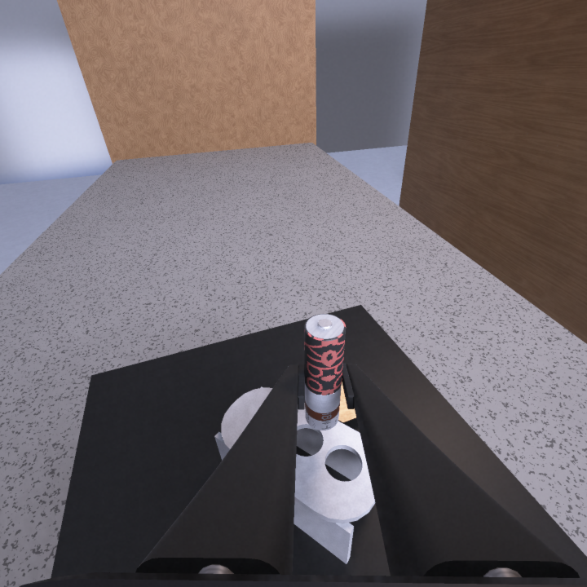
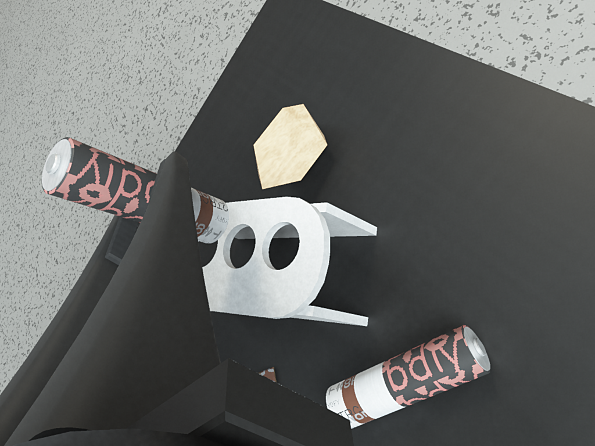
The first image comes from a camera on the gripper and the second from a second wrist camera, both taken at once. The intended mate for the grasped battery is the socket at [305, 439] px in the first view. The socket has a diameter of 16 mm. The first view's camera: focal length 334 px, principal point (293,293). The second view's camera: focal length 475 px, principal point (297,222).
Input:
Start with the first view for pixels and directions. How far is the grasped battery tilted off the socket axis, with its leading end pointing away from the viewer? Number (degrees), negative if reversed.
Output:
0
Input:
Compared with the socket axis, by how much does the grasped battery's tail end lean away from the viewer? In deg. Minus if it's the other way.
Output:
0
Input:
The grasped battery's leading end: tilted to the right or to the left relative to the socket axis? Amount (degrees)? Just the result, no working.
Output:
Left, 1 deg
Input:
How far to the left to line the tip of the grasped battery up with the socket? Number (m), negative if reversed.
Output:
0.007
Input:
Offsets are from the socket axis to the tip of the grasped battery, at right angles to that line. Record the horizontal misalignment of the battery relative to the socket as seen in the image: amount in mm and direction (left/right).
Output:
7 mm right
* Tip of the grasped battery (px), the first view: (321,415)
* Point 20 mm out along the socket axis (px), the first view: (304,412)
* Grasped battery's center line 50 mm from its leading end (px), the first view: (324,325)
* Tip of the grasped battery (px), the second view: (213,221)
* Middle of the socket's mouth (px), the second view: (238,246)
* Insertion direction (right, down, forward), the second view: [0.62, 0.25, 0.74]
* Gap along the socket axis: 0.018 m
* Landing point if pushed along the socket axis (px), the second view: (253,235)
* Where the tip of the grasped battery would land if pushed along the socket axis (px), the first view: (321,439)
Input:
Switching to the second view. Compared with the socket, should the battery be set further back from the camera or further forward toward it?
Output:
Further back
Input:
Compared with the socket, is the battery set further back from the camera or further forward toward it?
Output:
Further forward
